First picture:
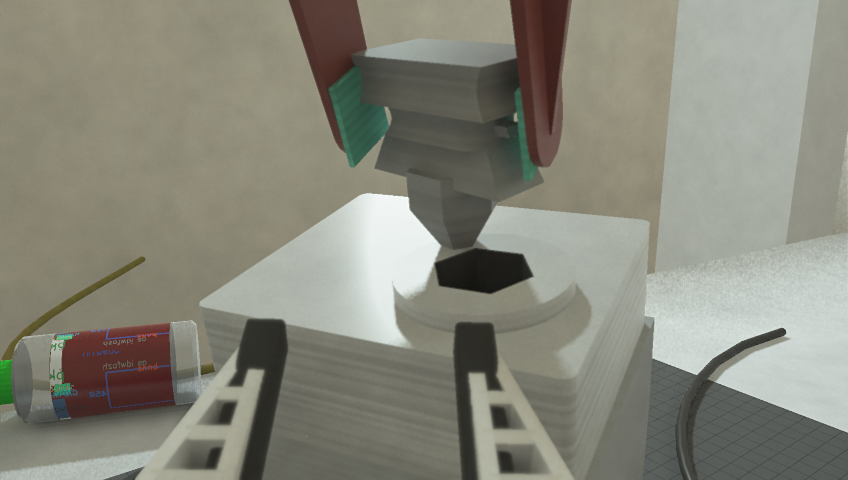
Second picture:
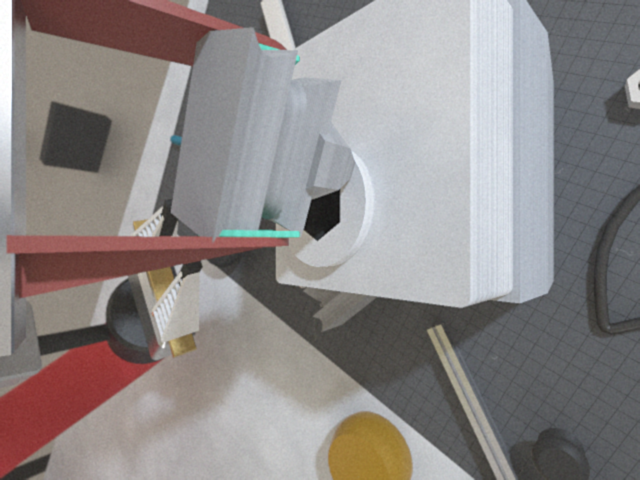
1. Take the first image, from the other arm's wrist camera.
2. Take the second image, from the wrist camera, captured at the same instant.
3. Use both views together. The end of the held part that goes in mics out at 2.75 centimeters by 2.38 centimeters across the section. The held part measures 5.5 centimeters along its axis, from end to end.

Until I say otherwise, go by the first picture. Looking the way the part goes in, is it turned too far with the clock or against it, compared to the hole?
With it

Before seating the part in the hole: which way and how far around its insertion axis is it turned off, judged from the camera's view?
clockwise 21.0°

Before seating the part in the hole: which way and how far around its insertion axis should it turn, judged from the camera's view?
counterclockwise 21.0°

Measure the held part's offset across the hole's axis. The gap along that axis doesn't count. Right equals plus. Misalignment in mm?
-6 mm

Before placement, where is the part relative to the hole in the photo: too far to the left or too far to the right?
It's too far to the left.

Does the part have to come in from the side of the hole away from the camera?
Yes

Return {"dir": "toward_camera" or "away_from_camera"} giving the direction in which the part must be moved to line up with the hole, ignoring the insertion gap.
{"dir": "toward_camera"}

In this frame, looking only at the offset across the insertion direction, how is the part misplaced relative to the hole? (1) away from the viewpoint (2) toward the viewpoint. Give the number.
1
